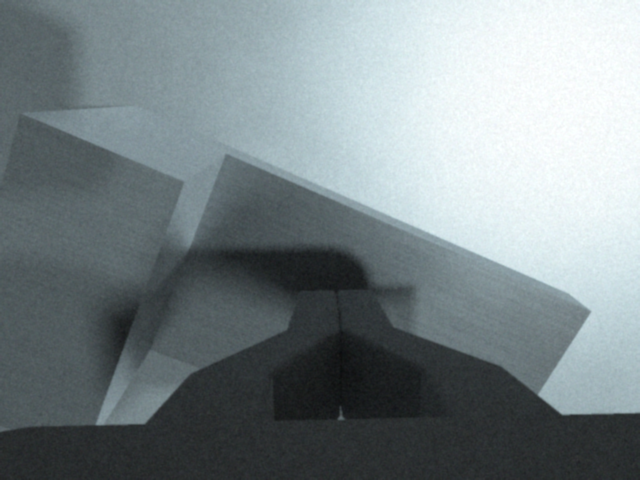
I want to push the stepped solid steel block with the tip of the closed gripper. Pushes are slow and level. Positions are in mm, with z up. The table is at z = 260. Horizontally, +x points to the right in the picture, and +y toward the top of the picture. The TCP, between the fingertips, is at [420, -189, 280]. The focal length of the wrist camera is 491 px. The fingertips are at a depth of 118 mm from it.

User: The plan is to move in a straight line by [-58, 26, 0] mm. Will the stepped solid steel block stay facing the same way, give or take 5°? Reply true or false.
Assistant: true

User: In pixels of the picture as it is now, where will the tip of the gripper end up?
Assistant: [78, 227]

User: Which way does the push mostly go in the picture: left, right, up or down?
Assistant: left
